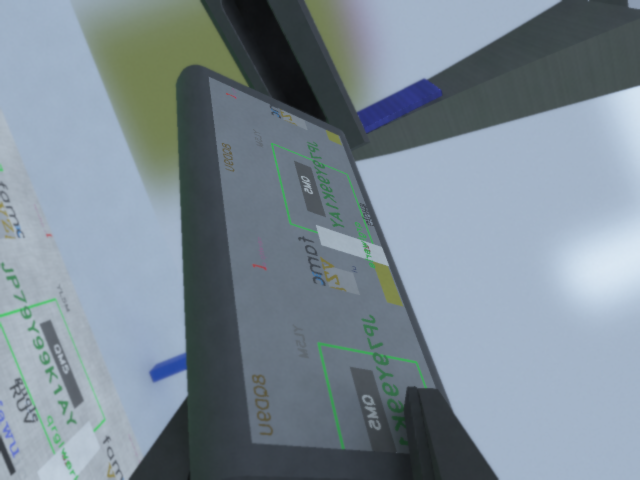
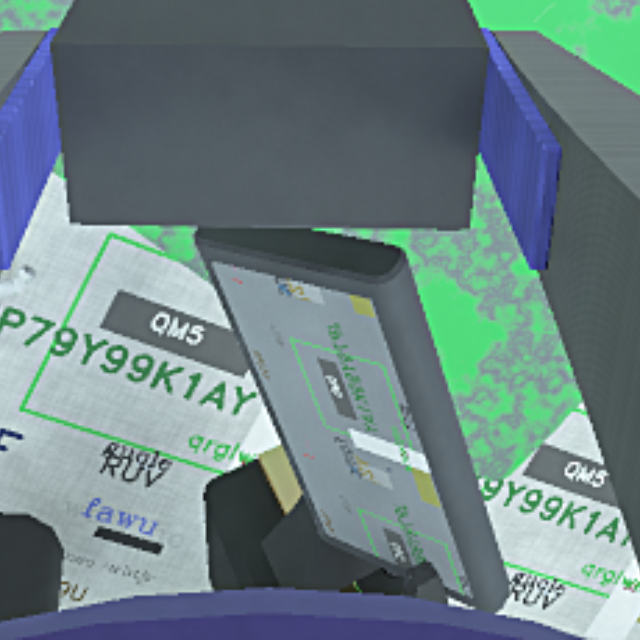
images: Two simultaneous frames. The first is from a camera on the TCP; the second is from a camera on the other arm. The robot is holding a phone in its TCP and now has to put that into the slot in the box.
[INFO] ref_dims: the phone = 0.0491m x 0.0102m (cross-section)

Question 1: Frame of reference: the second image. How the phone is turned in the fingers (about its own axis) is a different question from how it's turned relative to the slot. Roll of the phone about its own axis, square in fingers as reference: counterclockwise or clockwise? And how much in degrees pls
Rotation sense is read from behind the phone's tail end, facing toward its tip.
Clockwise, 33°

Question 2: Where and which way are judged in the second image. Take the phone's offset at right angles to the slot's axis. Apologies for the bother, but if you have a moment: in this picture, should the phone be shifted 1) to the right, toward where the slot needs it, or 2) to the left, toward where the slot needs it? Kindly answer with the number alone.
2

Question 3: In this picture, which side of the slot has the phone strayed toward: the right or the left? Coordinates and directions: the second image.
It has strayed toward the right.
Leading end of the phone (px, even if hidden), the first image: (266, 113)
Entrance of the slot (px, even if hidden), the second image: (266, 180)
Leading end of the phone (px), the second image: (291, 241)

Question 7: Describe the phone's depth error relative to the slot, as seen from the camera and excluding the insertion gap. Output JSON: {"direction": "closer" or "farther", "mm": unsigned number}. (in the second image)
{"direction": "farther", "mm": 6.5}
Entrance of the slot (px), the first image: (278, 68)
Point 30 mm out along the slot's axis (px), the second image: (266, 307)
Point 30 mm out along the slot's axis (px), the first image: (280, 97)

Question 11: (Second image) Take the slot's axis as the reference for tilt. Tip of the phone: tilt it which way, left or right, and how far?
17° to the right

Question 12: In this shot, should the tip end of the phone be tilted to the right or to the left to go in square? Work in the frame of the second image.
It should be tilted to the right.

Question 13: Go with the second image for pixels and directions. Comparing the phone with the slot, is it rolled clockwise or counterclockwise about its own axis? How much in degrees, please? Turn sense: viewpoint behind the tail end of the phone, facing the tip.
Counterclockwise, 32°
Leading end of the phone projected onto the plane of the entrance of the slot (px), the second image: (292, 159)
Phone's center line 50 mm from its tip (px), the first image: (299, 250)
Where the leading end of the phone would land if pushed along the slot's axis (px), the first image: (266, 93)

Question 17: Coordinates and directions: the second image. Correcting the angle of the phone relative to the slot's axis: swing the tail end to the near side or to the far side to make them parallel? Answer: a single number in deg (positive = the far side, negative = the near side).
0
